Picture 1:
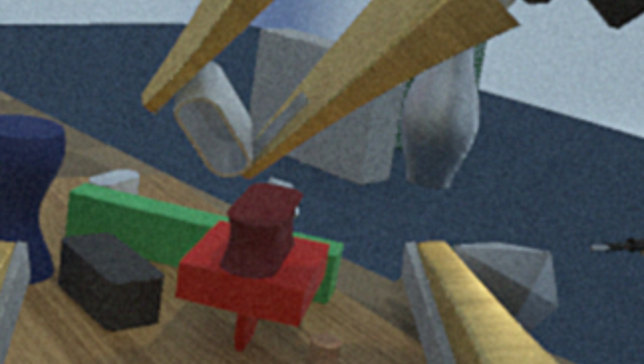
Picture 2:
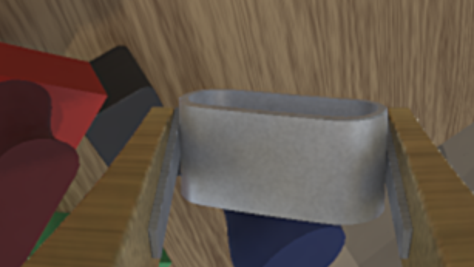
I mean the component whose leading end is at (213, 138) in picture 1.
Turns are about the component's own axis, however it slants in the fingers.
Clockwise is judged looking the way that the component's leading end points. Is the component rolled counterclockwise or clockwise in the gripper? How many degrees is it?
21° counterclockwise
